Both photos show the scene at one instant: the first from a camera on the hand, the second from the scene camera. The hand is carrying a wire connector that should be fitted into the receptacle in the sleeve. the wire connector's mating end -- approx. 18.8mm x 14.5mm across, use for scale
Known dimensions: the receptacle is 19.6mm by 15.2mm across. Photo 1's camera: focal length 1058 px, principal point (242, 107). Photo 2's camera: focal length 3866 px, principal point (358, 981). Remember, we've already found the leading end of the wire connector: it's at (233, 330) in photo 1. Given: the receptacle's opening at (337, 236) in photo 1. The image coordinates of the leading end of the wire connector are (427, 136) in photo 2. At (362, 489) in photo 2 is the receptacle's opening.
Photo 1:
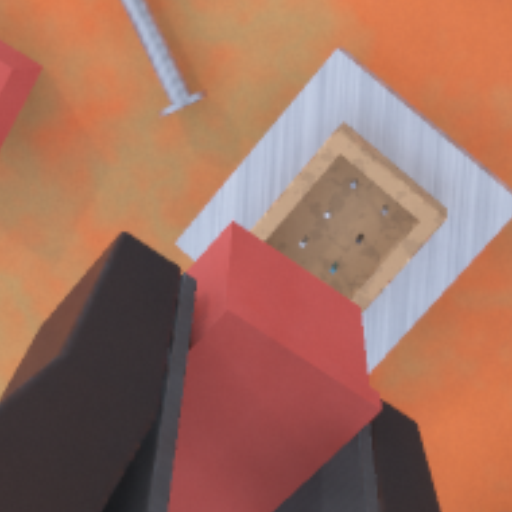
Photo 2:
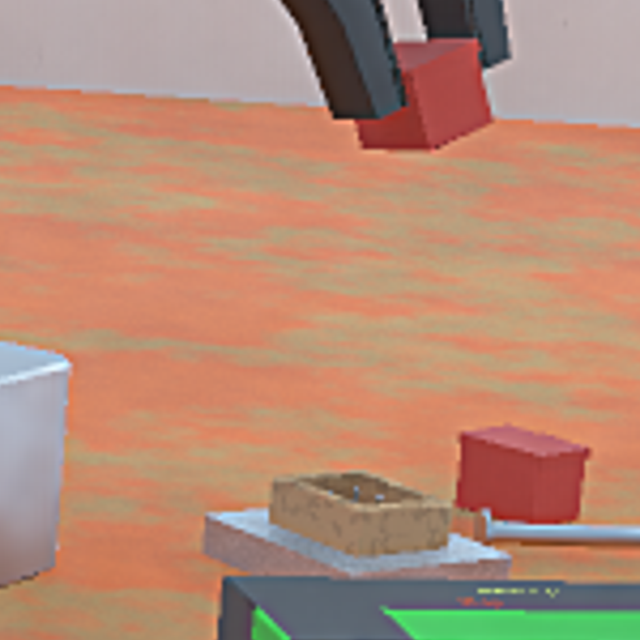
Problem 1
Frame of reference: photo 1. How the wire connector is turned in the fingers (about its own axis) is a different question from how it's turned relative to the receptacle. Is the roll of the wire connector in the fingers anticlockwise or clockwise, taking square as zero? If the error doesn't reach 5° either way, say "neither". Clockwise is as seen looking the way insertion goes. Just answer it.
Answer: neither

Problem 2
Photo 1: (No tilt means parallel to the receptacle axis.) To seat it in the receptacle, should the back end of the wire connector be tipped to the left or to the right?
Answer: left

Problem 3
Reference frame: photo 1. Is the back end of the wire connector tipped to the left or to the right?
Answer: right

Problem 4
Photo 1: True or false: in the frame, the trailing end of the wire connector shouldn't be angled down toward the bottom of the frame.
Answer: True

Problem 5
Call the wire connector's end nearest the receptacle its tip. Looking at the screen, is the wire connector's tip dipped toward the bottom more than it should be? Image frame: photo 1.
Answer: No

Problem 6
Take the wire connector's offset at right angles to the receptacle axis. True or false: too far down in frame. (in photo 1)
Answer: False
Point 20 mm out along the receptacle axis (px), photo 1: (320, 269)
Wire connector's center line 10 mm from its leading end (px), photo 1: (228, 403)
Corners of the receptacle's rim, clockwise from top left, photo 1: (340, 153), (420, 221), (334, 317), (257, 250)
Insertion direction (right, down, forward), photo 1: [0.20, -0.10, 0.98]
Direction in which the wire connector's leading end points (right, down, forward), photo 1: [0.03, -0.42, 0.91]
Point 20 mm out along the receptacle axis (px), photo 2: (374, 376)
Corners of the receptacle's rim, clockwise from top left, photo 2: (294, 478), (360, 472), (431, 499), (364, 505)
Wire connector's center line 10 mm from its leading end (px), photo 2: (413, 79)
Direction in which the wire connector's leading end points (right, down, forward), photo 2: [0.26, 0.87, 0.42]
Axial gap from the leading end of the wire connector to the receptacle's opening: 62 mm
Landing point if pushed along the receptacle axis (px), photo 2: (391, 489)
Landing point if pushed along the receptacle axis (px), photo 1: (318, 205)

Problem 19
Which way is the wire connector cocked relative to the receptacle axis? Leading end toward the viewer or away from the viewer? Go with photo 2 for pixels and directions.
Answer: Away

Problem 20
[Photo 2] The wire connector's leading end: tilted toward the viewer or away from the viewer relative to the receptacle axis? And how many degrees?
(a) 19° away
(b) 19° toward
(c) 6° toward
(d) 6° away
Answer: d

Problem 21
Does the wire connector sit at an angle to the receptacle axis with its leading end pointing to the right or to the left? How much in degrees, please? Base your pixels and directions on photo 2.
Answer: 20° right

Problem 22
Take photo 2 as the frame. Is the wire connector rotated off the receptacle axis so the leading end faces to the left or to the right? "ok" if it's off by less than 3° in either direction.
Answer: Right
